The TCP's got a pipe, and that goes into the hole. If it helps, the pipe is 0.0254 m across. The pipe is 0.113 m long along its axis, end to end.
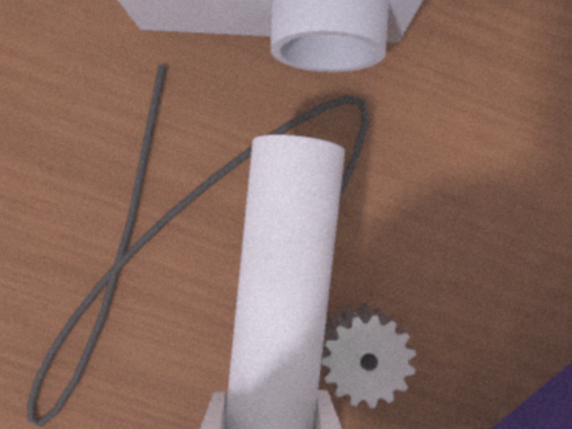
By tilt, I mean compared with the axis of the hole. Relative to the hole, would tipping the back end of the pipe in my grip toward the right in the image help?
Yes

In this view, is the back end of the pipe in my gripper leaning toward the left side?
Yes

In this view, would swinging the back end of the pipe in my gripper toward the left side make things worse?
Yes

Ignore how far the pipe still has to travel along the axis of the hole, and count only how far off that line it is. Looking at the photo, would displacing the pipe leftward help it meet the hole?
No

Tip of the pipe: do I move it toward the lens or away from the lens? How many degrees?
Toward the lens, 2.1°

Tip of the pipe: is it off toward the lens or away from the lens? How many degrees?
Away from the lens, 2.1°

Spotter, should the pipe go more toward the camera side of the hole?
No

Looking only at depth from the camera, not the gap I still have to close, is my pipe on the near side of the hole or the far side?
It's on the near side.

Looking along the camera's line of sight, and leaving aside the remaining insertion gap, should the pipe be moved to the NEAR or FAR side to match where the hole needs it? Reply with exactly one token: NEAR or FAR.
FAR
